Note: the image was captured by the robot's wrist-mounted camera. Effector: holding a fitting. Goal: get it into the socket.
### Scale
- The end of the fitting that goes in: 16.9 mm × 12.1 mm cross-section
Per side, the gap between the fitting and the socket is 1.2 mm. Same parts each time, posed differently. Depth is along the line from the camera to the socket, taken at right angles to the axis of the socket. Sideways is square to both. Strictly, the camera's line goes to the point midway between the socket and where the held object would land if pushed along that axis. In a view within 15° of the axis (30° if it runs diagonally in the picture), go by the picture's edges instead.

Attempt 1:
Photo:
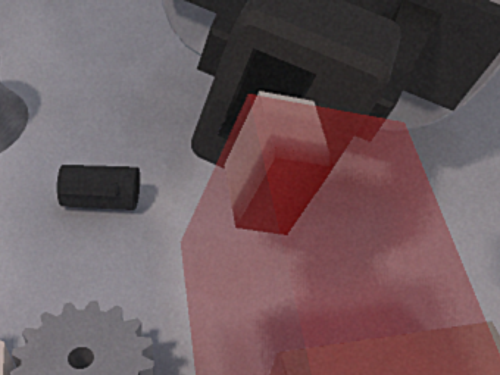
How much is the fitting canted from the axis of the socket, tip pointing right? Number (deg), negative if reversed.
-24

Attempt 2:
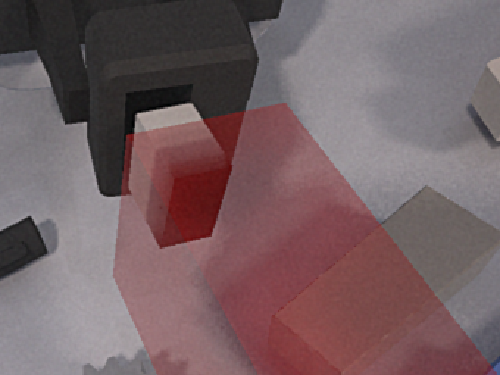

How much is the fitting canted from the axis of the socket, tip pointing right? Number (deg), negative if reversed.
-9

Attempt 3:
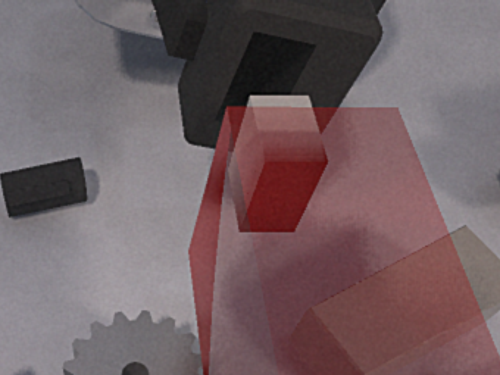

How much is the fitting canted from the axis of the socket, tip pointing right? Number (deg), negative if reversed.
0

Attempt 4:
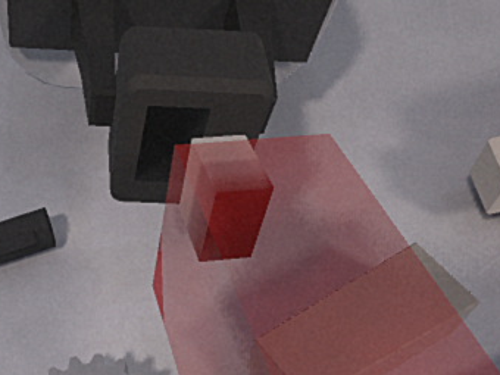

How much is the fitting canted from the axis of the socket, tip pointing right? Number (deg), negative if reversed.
-9

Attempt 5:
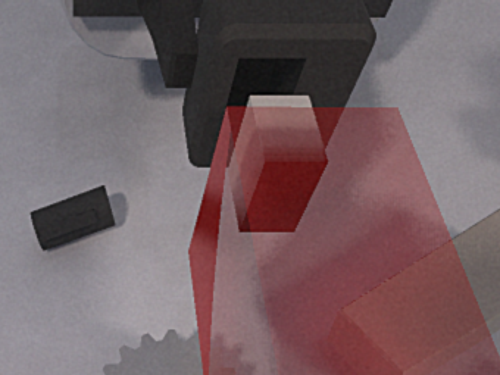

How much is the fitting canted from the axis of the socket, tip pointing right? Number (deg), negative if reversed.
0

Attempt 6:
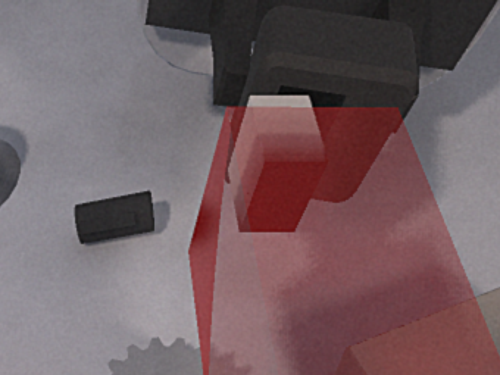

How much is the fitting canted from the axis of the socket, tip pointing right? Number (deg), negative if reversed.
-11

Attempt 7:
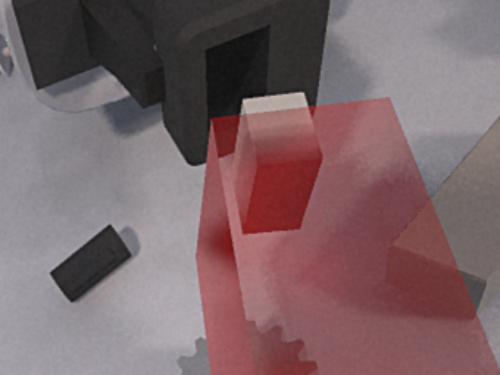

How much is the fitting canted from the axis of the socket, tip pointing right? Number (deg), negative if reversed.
14

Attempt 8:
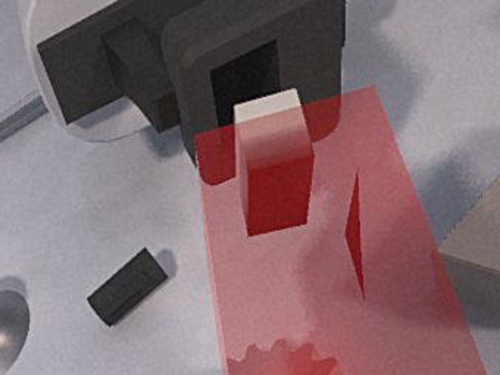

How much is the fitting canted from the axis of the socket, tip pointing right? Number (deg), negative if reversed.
13
